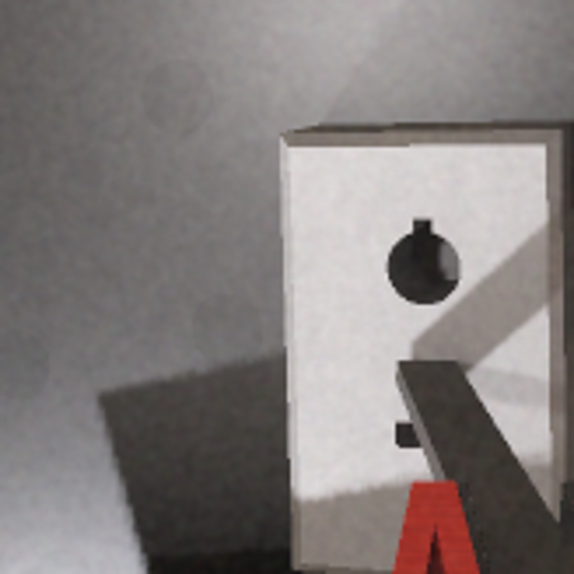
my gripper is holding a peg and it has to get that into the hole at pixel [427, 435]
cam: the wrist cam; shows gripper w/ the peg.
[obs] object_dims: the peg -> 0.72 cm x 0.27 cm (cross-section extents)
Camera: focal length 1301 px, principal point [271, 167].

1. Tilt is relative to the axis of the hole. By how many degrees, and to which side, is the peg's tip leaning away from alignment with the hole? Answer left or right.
16 degrees, left
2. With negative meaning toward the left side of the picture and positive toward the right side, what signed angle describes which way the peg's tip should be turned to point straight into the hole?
+16°
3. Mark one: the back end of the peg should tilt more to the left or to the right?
left
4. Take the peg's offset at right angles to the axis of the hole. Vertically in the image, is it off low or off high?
High
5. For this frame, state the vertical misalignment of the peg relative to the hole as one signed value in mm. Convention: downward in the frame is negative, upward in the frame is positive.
+8 mm
